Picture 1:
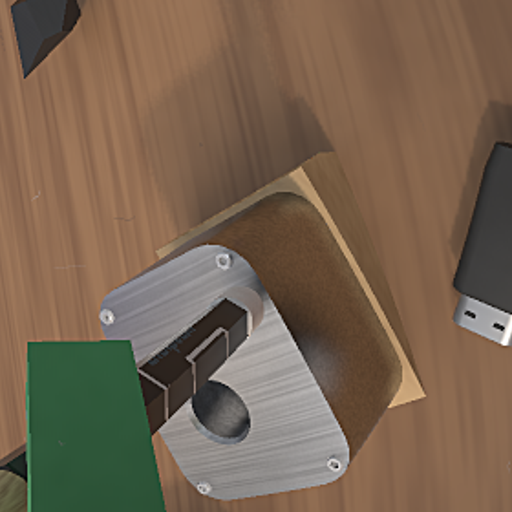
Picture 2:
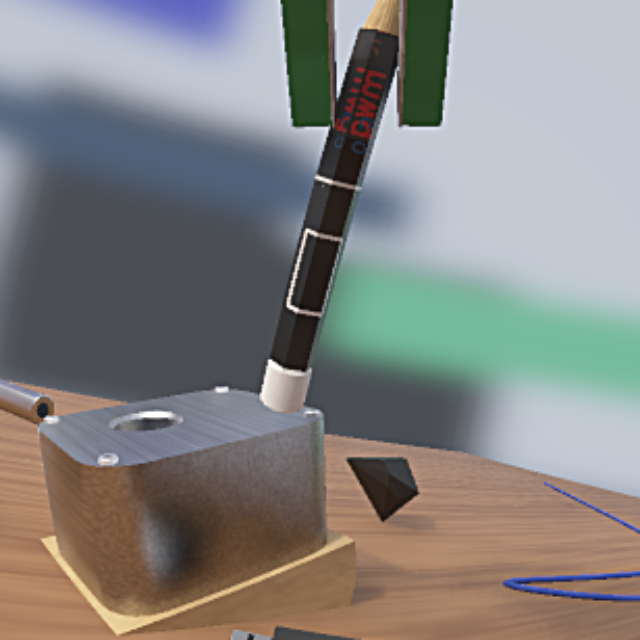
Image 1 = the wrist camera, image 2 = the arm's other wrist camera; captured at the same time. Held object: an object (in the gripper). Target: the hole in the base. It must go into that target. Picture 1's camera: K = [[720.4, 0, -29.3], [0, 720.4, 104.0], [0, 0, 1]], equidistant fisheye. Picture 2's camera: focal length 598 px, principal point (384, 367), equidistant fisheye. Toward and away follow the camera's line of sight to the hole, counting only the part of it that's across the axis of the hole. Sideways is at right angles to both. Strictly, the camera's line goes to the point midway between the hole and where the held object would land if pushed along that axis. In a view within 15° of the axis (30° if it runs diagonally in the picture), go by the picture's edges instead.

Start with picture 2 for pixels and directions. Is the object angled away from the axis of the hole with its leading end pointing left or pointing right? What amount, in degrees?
12.6 deg left
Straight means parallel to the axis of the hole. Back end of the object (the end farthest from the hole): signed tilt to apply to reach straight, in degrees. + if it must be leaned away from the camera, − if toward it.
14.6°
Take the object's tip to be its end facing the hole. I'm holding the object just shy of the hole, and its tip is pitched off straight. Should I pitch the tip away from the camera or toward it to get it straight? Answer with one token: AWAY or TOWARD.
TOWARD
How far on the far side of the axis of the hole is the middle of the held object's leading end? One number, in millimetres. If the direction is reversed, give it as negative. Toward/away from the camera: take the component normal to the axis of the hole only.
-12
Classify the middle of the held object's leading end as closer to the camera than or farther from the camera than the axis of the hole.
Closer
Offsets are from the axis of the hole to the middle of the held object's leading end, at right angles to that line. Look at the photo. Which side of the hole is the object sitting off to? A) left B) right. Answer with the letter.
B
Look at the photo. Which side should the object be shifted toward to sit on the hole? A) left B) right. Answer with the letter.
A
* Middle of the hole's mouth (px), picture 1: (216, 412)
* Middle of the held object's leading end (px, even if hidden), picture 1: (241, 308)
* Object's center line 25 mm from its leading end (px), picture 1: (204, 344)
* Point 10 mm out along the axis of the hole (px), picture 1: (193, 434)
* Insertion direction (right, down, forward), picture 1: [0.76, -0.24, 0.61]
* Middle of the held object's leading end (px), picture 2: (281, 404)
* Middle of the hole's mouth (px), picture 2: (145, 421)
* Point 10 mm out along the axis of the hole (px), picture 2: (142, 383)
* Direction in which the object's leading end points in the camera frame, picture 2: [-0.28, 0.90, 0.33]
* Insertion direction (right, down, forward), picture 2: [0.00, 0.99, 0.17]
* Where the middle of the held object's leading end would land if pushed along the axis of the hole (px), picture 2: (281, 424)
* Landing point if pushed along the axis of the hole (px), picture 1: (253, 298)
